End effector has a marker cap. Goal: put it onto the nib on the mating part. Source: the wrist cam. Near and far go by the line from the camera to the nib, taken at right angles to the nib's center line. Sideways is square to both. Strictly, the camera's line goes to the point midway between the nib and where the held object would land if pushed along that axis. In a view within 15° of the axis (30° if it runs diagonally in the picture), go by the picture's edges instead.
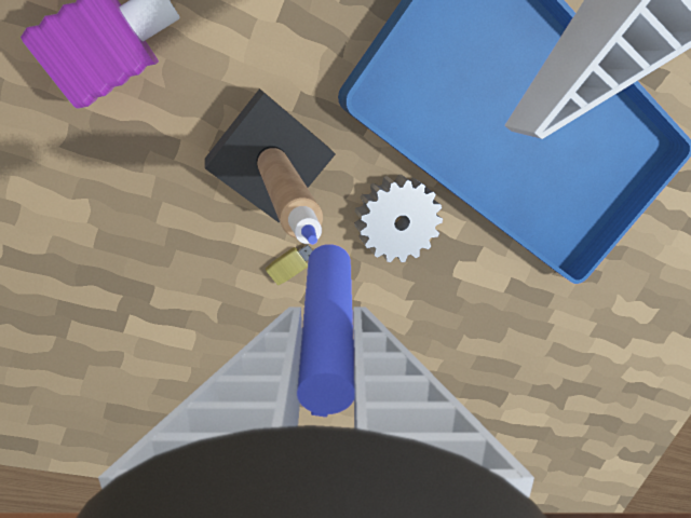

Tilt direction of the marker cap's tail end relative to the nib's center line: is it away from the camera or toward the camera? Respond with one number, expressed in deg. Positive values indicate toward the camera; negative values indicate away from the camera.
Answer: -3
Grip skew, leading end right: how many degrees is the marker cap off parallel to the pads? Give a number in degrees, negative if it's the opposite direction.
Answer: -1
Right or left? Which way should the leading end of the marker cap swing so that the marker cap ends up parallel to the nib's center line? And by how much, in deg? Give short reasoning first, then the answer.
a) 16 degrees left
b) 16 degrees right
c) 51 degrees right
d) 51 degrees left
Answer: Leading end at (329, 261)
50 mm back along its center line: (326, 389)
If it were straight, that would be at (380, 355)
The difference has a component of 64.3 px left
At about 4.81 px/mm, that's 64.3 / 4.81 = 13.4 mm
Its tail end leans asin(13.4 / 50) = 16° that way, so its leading end points right
Answer: a
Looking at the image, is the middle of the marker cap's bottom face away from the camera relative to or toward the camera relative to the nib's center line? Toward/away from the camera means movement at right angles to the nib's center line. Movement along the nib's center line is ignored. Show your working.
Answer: Leading end at (329, 261), nib at (312, 239)
Gap along the axis ≈ 12.6 mm
Pushed straight on, it lands at (320, 246)
Its miss has a component of 9.1 px away from the camera
Scale that way ≈ 2.99 px/mm
Offset = 9.1 / 2.99 = 3.0 mm
Answer: away
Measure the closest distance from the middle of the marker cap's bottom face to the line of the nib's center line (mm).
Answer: 3.3 mm
